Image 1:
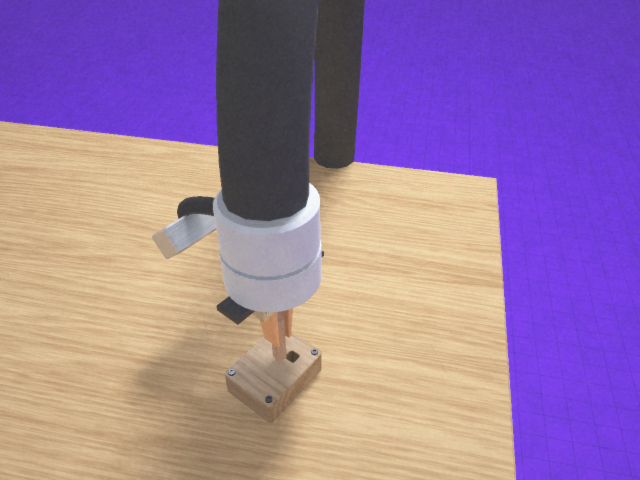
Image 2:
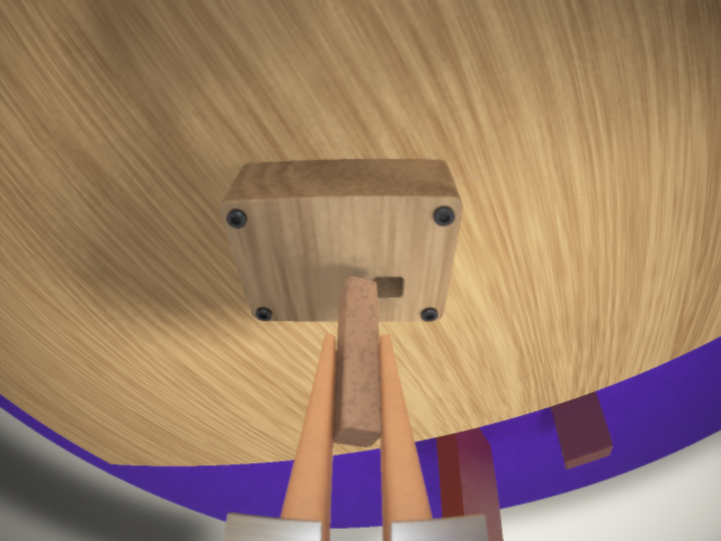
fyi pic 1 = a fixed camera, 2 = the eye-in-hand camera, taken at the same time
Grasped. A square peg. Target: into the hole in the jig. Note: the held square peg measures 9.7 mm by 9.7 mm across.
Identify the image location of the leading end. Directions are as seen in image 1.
(279, 355)

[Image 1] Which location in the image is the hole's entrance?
(292, 356)

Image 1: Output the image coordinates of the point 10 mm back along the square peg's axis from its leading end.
(279, 348)

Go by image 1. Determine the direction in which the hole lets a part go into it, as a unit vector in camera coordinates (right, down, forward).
[0.00, 0.75, 0.66]

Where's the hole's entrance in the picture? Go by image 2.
(388, 288)

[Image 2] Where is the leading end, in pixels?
(358, 289)

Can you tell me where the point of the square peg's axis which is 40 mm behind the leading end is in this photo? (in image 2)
(357, 406)

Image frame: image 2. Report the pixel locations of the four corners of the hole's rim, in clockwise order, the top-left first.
(373, 277), (404, 277), (402, 298), (373, 298)

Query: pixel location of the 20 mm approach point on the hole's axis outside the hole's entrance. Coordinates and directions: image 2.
(390, 336)

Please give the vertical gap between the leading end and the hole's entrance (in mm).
6.3 mm

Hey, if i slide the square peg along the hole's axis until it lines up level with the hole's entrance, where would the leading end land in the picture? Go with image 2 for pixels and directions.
(358, 275)

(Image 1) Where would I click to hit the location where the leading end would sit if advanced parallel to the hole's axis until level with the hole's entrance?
(280, 360)

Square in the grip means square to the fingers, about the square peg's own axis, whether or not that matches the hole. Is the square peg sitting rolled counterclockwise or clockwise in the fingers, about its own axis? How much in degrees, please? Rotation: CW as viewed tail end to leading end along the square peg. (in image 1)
Clockwise, 18 degrees

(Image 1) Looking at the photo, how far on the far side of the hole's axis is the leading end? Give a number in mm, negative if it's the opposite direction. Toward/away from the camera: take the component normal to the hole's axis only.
-2.9

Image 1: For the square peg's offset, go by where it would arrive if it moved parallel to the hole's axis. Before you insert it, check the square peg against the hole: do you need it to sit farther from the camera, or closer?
Farther

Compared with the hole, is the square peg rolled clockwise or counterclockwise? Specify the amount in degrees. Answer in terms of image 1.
Clockwise, 20 degrees

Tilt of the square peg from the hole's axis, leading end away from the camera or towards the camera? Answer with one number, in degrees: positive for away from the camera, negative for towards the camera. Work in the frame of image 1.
-2

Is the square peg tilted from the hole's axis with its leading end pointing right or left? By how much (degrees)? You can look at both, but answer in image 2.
Left, 1 degree
